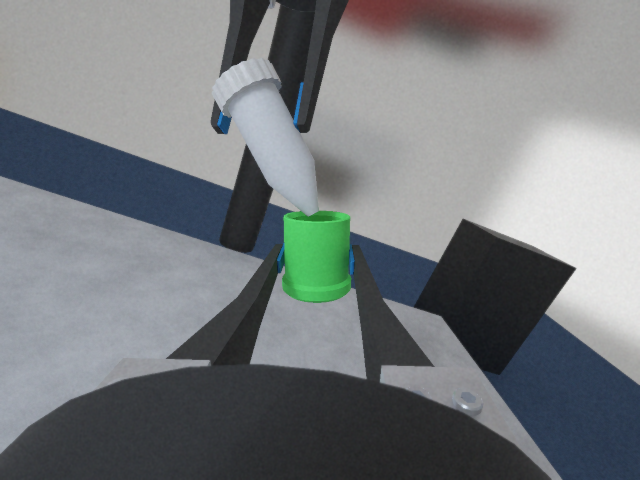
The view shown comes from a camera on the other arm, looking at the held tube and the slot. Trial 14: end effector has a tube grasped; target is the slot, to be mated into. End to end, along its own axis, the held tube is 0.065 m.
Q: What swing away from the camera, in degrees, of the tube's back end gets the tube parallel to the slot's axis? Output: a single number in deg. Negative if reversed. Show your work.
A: If it were straight, the tube would be seen about 80° from end-on
It's seen about 89° from end-on
Its back end leans 89 - 80 = 9° away from the camera, so its tip points toward the camera
Answer: -9
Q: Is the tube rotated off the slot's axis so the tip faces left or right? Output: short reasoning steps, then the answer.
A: Tip at [313, 213]
50 mm back along its center line: [259, 112]
If it were straight, that would be at [313, 94]
The difference has a component of 55.6 px left
At about 2.34 px/mm, that's 55.6 / 2.34 = 23.8 mm
Its back end leans asin(23.8 / 50) = 28° that way, so its tip points right
Answer: Right
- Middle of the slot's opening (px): [317, 215]
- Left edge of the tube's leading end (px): [307, 216]
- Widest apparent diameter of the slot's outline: 51 px
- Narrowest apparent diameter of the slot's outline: 9 px
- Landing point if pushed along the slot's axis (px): [313, 217]
